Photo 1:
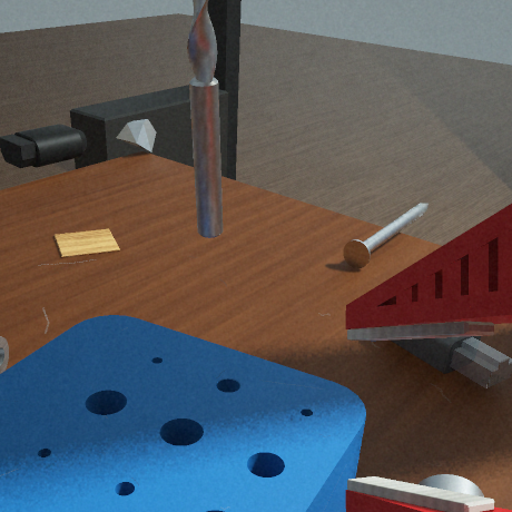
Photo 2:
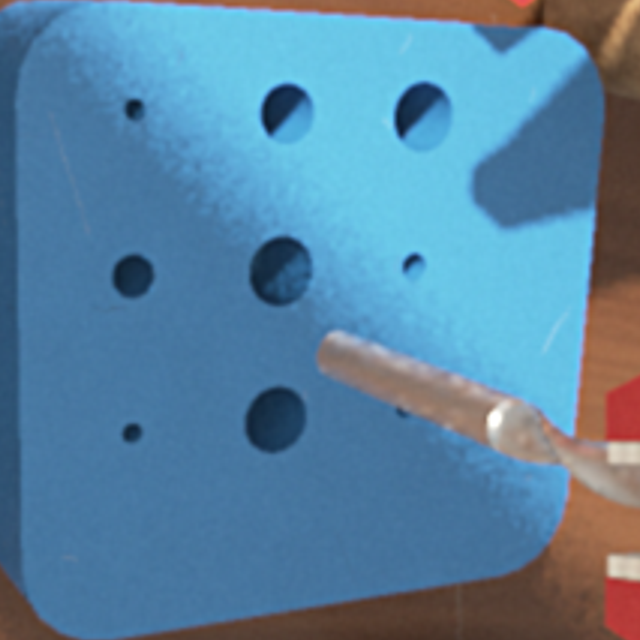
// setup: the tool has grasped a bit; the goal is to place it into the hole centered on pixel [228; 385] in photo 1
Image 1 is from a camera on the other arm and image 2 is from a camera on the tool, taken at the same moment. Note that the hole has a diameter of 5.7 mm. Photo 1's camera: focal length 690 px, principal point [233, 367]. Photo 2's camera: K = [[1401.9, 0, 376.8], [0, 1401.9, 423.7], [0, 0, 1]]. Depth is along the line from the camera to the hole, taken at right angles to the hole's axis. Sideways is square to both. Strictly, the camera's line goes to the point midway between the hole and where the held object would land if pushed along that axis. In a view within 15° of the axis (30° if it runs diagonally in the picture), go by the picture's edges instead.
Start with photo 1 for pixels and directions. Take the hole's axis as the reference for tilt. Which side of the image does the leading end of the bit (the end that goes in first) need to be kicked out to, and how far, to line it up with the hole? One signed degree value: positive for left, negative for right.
3°

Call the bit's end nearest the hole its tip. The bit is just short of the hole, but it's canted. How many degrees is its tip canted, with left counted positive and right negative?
-3°

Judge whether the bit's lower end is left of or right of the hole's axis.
Left

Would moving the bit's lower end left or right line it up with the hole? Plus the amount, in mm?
4.7 mm right

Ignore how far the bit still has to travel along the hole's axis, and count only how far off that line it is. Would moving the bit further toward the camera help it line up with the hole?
No

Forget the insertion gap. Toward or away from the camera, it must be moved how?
Away from the camera

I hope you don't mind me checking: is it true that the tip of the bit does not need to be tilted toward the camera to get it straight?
No
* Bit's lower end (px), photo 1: [210, 233]
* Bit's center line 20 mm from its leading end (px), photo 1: [206, 135]
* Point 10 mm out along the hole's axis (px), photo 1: [229, 350]
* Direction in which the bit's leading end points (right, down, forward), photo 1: [0.02, 0.79, 0.61]
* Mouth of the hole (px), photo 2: [133, 276]
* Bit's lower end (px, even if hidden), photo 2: [335, 353]
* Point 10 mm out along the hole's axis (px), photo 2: [161, 290]
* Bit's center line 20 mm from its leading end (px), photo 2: [447, 399]
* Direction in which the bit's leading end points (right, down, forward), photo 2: [-0.56, -0.26, 0.79]
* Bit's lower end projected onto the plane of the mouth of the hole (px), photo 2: [187, 283]
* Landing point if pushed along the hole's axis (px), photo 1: [208, 399]

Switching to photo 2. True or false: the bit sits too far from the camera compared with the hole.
True
